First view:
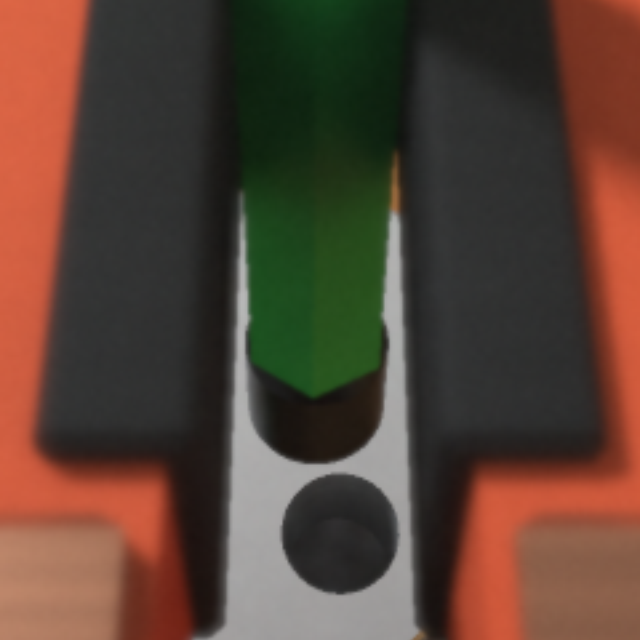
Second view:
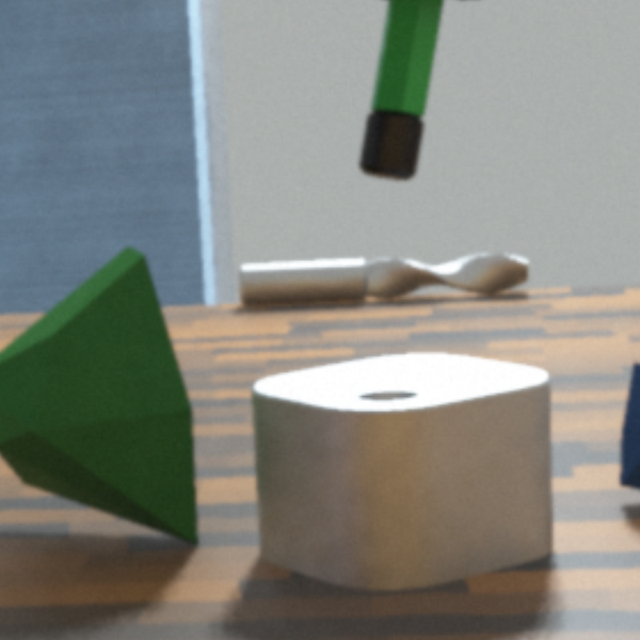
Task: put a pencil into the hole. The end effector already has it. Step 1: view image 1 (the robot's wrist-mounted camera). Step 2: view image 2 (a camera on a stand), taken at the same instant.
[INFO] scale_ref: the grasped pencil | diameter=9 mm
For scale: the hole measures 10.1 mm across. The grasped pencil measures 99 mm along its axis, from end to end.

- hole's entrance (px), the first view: (340, 532)
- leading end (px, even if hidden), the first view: (316, 409)
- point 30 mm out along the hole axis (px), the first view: (345, 467)
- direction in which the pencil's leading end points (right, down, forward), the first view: [-0.01, 0.63, 0.78]
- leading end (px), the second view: (386, 176)
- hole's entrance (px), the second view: (388, 395)
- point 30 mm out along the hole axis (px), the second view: (380, 204)
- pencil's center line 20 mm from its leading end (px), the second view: (407, 48)
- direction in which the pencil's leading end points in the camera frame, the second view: [-0.16, 0.99, 0.06]
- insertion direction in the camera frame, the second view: [0.07, 0.98, 0.20]
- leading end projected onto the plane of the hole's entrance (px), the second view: (394, 391)
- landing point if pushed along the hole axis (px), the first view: (316, 496)

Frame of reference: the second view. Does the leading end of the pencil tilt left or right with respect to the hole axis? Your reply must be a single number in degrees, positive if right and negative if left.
-12

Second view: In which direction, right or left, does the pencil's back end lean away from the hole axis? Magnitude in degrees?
right, 12°

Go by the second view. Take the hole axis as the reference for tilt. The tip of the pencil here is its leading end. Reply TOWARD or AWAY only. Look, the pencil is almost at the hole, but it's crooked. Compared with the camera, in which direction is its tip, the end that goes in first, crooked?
TOWARD

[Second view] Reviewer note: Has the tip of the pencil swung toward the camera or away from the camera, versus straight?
The tip has swung 10° toward the camera.

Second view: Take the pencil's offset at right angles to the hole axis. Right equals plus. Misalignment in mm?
1.0 mm

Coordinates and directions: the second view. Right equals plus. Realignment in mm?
-1.0 mm

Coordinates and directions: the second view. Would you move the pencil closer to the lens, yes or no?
Yes

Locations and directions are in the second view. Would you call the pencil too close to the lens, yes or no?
No

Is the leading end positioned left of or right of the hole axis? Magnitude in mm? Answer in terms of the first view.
left, 2.0 mm

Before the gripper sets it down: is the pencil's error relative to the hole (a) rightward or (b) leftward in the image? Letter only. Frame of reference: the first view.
b
